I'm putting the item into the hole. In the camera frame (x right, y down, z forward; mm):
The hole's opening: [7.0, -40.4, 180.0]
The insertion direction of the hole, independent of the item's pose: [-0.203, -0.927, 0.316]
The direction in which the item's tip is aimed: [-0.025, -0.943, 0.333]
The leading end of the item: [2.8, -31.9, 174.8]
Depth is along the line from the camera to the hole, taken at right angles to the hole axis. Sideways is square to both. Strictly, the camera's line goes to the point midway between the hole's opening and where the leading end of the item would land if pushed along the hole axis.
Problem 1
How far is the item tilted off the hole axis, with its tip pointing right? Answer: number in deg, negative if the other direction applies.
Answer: 10.1
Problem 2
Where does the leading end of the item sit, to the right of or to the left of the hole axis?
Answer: Left
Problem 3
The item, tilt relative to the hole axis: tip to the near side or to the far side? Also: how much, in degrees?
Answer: Far side, 2.1°
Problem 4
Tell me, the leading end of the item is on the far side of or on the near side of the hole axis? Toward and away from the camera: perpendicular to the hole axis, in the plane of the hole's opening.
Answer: Near side
